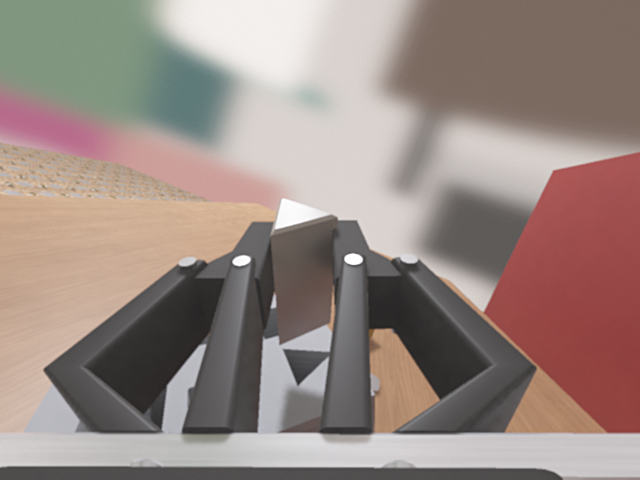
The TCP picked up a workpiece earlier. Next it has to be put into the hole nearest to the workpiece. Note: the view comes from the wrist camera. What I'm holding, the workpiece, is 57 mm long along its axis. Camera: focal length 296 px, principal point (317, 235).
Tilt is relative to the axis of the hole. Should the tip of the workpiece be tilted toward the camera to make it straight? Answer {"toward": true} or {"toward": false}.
{"toward": true}

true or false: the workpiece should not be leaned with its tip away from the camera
true

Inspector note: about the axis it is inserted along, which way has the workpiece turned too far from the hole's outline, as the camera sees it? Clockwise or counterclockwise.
clockwise

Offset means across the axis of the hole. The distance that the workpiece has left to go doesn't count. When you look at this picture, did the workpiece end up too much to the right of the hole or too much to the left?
left

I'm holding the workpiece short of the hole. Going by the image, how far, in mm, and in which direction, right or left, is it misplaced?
1.2 mm, left

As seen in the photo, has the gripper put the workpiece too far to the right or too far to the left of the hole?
It has put it too far to the left.

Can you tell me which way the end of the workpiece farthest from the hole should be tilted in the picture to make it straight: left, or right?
Left

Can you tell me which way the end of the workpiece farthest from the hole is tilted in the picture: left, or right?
Right

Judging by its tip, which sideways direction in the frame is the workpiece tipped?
Left
